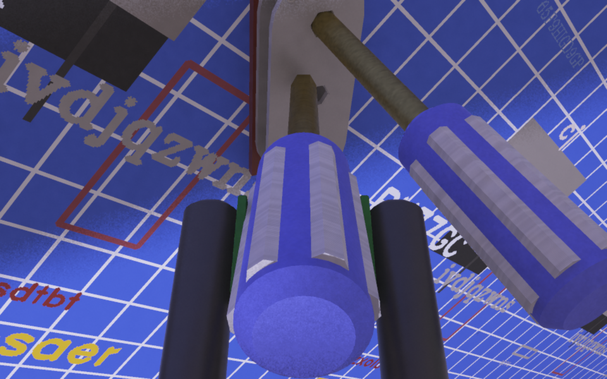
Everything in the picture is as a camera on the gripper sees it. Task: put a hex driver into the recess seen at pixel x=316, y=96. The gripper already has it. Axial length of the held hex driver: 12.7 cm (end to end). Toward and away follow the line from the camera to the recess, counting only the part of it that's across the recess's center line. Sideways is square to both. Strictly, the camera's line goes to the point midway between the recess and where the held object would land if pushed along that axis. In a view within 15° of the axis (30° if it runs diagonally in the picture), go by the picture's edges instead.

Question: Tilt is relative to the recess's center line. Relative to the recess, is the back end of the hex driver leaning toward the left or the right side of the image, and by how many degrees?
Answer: Toward the left side, 10 degrees
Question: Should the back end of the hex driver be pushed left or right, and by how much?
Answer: Right, 10°
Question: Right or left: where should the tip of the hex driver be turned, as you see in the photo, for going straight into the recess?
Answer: left
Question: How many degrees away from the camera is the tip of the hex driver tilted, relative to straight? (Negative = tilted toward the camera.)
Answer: 29°
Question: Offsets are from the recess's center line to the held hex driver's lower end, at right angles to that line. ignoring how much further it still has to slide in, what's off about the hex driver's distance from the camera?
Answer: it's too close
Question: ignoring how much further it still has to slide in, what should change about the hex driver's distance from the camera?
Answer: make it farther
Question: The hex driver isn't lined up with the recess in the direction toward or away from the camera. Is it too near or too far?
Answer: Too near
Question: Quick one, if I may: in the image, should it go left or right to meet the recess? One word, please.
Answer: right
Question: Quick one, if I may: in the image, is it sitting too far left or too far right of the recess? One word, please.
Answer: left
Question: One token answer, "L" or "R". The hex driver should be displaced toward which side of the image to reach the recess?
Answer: R
